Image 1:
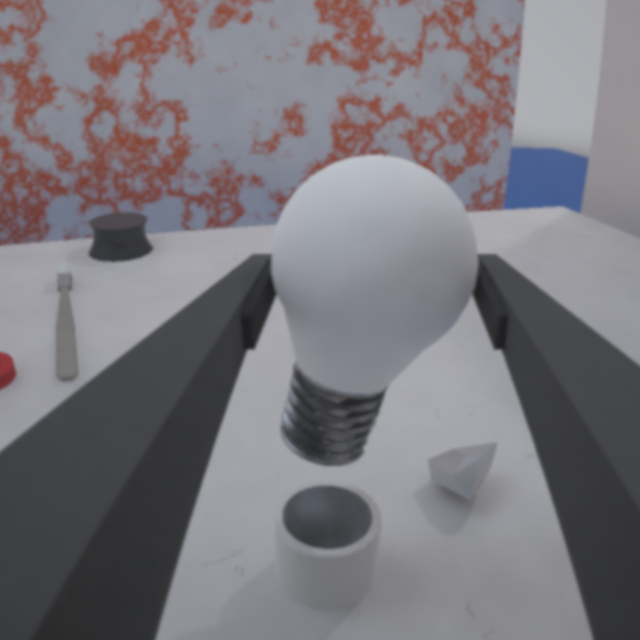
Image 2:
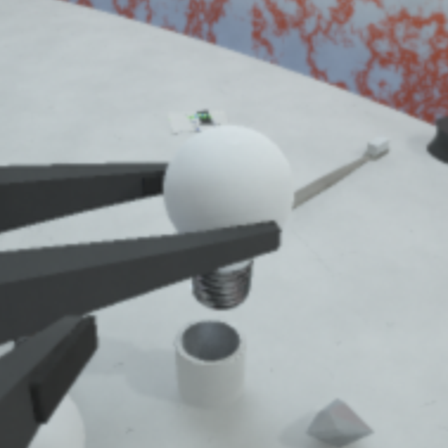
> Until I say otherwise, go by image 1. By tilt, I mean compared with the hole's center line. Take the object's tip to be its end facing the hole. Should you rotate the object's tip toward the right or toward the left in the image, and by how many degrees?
Toward the right, 11.0°
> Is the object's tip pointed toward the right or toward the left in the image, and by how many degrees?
Toward the left, 11.0°
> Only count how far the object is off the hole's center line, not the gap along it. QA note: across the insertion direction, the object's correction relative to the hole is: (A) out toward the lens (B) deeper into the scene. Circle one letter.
A
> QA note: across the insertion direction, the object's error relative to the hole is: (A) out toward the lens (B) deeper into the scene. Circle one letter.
B
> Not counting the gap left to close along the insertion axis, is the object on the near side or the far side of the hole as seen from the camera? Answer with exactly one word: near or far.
far
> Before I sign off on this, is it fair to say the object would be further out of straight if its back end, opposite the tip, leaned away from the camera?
No
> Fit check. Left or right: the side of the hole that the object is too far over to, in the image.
Left
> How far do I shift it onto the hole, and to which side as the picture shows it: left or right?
1.7 mm to the right
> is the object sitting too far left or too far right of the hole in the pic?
too far left
